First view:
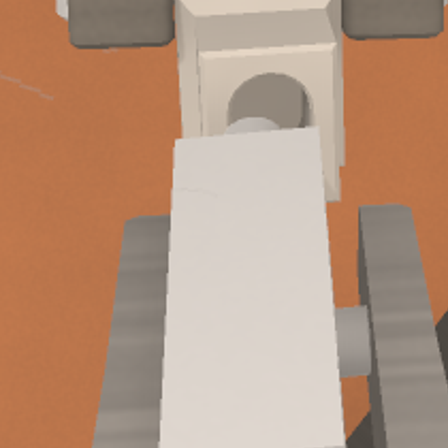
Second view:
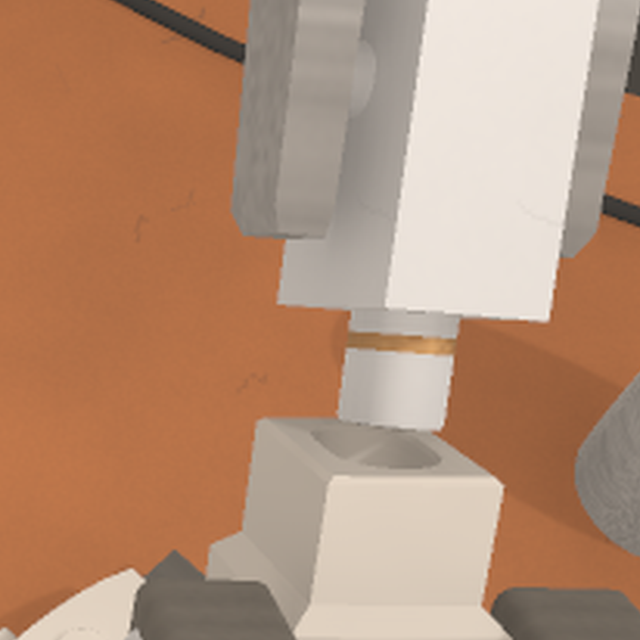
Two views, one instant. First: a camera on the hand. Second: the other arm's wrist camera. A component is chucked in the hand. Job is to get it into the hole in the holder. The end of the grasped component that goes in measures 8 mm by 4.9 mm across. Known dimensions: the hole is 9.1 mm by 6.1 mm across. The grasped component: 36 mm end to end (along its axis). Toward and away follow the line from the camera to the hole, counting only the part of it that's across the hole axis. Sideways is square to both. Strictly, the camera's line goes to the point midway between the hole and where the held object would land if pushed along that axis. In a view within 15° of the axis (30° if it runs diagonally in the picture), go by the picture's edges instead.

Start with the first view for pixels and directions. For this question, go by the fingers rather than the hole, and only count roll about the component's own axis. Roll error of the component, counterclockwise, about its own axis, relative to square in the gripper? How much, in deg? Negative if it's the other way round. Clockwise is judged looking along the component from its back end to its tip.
+4

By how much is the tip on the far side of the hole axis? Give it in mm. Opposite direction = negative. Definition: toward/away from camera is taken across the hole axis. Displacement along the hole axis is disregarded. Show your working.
The first view: tip at (255, 156), hole at (271, 131)
The second view: tip at (388, 424), hole at (374, 445)
Let g be the gap along the axis, d the offset away from the first view's camera, and s the offset to the right in the first view
s ≈ -1.5 mm
In the first view it looks 1.7 mm out along the axis: 0.43 g + 0.9 d + 0.01 s = 1.7
In the second view it looks 1.4 mm out along the axis: 0.97 g + 0.22 d - 0.13 s = 1.4
Solving: g = 0.9 mm, d = 1.5 mm
Final answer: +1.5

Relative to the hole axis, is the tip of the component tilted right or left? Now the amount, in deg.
right, 5°

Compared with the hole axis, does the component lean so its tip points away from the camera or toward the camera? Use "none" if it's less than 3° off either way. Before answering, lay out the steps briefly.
Tip at (255, 156)
20 mm back along its center line: (260, 347)
If it were straight, that would be at (278, 294)
The difference has a component of 51.5 px away from the camera
At about 13.31 px/mm, that's 51.5 / 13.31 = 3.9 mm
Its back end leans asin(3.9 / 20) = 11° that way, so its tip points toward the camera
Final answer: toward
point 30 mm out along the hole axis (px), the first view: (314, 350)
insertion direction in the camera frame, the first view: [-0.17, -0.33, 0.93]
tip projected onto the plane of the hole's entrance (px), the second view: (386, 438)
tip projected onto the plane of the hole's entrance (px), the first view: (254, 151)

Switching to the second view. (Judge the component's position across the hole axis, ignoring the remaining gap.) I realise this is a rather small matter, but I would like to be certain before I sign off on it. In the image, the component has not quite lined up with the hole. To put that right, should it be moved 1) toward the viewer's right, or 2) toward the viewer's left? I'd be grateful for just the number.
2

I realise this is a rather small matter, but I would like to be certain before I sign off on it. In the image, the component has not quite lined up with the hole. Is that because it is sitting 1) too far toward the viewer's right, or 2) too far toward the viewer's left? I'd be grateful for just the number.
1
